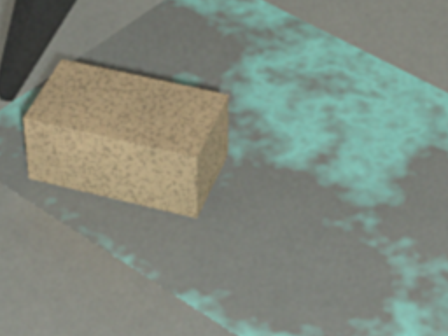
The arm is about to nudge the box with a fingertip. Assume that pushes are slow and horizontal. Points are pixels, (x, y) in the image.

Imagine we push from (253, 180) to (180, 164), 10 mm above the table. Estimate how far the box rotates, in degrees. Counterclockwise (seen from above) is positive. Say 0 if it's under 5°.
0
